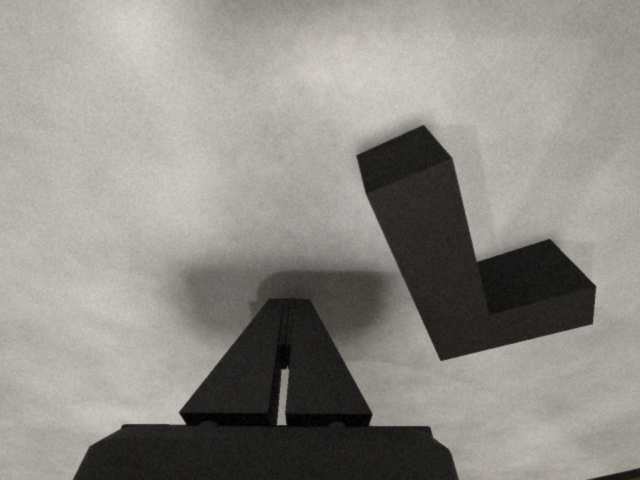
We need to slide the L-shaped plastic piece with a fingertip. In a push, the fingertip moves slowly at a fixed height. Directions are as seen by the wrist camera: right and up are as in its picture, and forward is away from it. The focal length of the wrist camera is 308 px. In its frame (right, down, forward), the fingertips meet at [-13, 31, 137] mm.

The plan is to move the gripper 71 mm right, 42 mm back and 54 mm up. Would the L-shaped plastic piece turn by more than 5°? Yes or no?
Yes
